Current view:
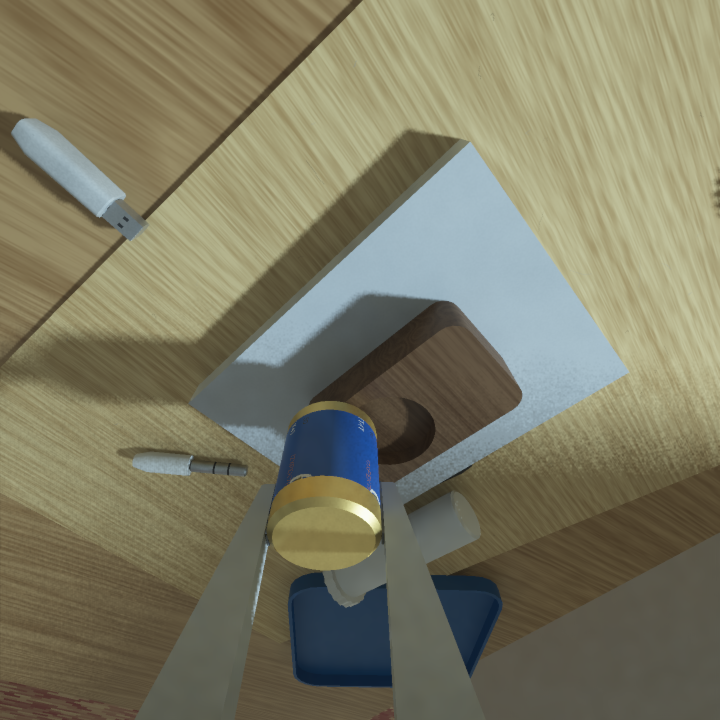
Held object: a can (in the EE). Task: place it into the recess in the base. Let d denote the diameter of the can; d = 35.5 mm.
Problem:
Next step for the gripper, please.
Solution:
Move the can 23.5 mm to the right and 0.6 mm further from the camera. Then slide it straight in.
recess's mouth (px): [390, 432]
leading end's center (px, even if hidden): [332, 432]
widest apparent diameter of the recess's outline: 90 px
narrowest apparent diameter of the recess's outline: 67 px
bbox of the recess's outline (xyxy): [345, 397, 435, 464]
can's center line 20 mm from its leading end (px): [329, 469]
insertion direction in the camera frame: [-0.01, -0.53, 0.85]
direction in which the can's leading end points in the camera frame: [-0.01, -0.53, 0.85]

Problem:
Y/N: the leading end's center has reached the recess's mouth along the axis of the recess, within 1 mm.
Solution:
yes
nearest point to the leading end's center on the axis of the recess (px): [390, 433]
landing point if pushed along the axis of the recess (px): [332, 432]
